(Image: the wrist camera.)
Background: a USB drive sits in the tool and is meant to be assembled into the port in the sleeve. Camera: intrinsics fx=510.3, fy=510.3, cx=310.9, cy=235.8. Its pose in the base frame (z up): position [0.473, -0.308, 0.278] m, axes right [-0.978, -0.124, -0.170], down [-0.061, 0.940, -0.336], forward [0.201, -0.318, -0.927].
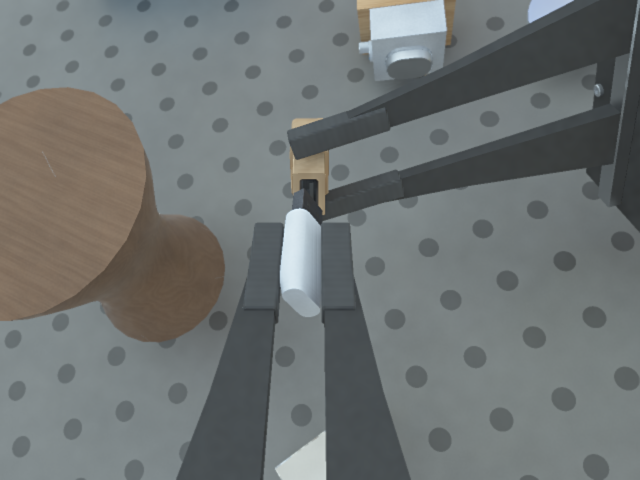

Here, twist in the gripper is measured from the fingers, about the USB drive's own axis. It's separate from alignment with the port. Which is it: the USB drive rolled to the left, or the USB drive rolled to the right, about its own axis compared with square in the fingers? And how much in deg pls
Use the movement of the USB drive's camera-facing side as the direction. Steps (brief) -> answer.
Across its tip, its midline runs from x=302, y=204 to x=313, y=199
Square in the fingers, that would run from x=301, y=201 to x=314, y=201
So it's rolled about 32° to the left
So: left, 32°
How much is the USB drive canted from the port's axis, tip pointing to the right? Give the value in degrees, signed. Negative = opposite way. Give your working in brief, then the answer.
Tip at x=308, y=201
30 mm back along its center line: x=303, y=266
If it were straight, that would be at x=306, y=264
The difference has a component of 3.0 px to the left
At about 3.33 px/mm, that's 3.0 / 3.33 = 0.9 mm
Its rear end leans asin(0.9 / 30) = 2° that way, so its tip points to the right
So: 2
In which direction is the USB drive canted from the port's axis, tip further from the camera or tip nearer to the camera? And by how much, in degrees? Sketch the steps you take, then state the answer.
If it were straight, the USB drive would be seen about 38° from end-on
It's seen about 41° from end-on
Its rear end leans 41 - 38 = 3° further from the camera, so its tip points nearer to the camera
So: nearer, 3°
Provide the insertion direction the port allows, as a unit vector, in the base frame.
[0.18, -0.87, -0.46]
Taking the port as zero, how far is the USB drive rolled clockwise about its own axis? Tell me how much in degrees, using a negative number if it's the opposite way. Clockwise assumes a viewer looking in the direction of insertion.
-32
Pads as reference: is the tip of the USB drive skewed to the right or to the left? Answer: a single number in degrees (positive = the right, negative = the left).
2
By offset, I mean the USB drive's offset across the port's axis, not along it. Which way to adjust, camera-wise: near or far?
Far.
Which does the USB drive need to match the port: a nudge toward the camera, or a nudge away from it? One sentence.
It needs a nudge away from the camera.
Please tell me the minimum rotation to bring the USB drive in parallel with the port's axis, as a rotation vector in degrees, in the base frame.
[2, -1, 2]
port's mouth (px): x=309, y=194
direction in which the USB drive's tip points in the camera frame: [0.04, -0.70, 0.72]
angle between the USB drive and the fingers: 3°
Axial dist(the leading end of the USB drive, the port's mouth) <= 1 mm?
no
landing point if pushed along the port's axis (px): x=308, y=188
